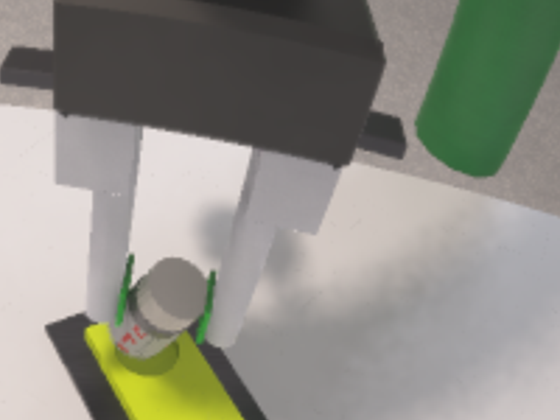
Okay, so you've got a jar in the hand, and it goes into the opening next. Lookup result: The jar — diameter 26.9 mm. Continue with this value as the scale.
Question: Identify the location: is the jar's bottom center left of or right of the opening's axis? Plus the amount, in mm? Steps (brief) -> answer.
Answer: Bottom at (134, 331), opening at (147, 348)
Gap along the axis ≈ 11.0 mm
Pushed straight in, it lands at (132, 345)
Its miss has a component of 15.1 px left
Scale that way ≈ 2.26 px/mm
Offset = 15.1 / 2.26 = 6.7 mm
=> left, 6.7 mm
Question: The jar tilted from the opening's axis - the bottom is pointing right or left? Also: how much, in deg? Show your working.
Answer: Bottom at (134, 331)
30 mm back along its center line: (163, 303)
If it were straight, that would be at (142, 286)
The difference has a component of 23.4 px right
At about 2.55 px/mm, that's 23.4 / 2.55 = 9.2 mm
Its top leans asin(9.2 / 30) = 18° that way, so its bottom points left
=> left, 18°
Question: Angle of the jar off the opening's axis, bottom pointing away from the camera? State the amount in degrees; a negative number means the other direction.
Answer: +10
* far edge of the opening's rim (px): (151, 322)
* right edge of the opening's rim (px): (179, 355)
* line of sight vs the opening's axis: 35°
